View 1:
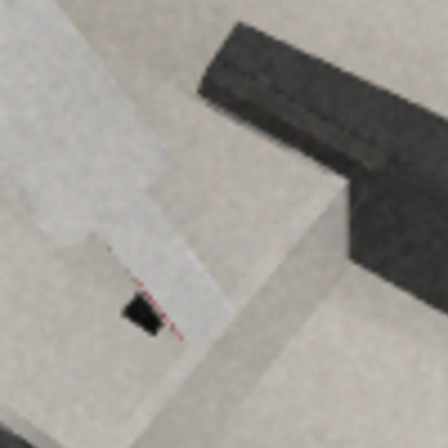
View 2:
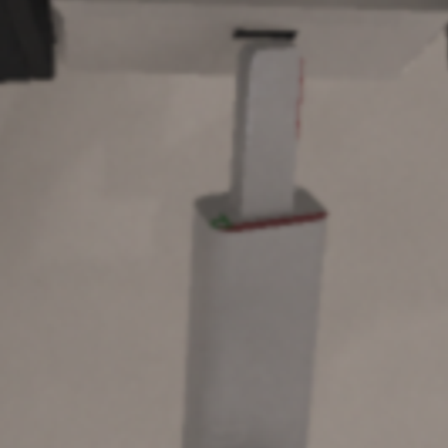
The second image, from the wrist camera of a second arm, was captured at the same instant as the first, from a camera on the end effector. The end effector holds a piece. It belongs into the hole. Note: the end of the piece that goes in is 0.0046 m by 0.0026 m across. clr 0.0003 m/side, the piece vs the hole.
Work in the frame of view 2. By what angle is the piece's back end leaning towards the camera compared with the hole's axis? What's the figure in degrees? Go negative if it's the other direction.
-34

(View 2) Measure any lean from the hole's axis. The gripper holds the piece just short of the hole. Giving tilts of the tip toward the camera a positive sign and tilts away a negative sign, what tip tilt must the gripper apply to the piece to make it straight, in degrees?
-34°

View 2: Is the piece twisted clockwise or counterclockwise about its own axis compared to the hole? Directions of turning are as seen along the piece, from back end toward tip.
Clockwise

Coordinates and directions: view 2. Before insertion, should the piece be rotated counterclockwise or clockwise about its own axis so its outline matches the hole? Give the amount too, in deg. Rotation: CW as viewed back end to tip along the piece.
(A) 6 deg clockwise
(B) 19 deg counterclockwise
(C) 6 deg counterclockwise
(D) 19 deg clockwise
B

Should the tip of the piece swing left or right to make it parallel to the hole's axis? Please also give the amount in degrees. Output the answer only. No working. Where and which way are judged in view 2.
3 deg left

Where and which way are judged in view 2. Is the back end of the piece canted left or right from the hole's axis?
Left

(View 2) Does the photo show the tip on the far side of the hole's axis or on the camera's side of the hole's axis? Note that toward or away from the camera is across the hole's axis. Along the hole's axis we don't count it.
Camera's side

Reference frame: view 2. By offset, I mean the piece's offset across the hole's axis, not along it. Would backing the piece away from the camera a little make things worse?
No

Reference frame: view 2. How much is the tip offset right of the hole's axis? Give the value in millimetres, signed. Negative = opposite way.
+0.6

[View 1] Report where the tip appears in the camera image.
[206, 323]

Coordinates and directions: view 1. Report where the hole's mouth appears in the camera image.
[157, 300]

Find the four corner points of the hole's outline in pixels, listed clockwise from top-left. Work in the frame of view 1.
[159, 265], [195, 287], [154, 337], [119, 313]

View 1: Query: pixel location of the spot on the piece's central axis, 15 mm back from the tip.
[99, 185]

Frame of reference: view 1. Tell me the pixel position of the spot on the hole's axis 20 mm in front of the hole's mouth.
[137, 170]

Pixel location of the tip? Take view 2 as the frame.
[271, 44]

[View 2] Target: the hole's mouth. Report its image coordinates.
[264, 34]

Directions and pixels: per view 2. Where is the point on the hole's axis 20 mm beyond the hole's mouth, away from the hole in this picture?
[261, 279]

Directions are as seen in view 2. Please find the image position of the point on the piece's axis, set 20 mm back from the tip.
[256, 266]

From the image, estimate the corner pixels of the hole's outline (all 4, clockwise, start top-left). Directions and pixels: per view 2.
[234, 29], [298, 31], [294, 40], [231, 38]

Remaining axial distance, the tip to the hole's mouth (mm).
1.9 mm

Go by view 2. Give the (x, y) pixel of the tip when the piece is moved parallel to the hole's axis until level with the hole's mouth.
[271, 21]

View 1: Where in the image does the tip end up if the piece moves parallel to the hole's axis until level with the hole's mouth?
[207, 334]

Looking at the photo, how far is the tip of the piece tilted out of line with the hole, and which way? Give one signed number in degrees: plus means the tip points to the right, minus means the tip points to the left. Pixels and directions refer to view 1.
25°

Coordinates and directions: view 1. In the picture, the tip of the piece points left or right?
right

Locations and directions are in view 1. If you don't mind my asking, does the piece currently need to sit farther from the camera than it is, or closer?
farther
